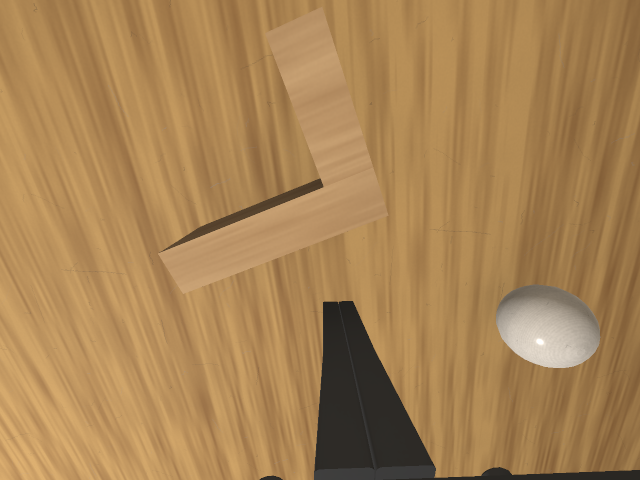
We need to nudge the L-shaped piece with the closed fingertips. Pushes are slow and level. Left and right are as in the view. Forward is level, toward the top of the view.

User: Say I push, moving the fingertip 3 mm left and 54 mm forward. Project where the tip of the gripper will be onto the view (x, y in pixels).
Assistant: (331, 193)

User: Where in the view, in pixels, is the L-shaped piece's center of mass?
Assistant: (292, 185)

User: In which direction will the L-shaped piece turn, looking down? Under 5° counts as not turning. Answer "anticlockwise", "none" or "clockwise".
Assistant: anticlockwise
